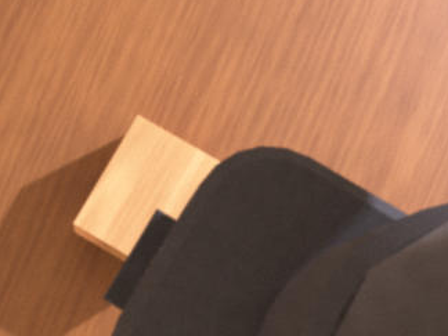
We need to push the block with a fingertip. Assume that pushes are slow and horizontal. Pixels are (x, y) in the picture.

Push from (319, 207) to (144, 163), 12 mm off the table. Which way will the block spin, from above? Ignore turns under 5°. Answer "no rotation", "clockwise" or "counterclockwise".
counterclockwise
